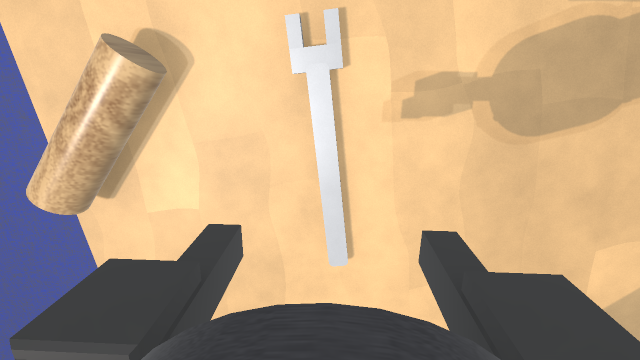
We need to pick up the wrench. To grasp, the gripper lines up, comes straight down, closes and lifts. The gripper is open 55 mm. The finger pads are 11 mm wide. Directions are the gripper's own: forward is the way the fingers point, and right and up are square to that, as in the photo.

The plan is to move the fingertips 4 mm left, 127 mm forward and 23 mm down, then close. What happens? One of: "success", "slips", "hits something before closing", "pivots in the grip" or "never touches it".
success

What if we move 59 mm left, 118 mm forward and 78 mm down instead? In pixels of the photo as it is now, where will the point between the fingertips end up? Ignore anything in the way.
[251, 254]

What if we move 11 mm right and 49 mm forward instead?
[356, 189]

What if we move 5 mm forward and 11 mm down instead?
[329, 262]

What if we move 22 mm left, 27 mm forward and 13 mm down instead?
[277, 234]
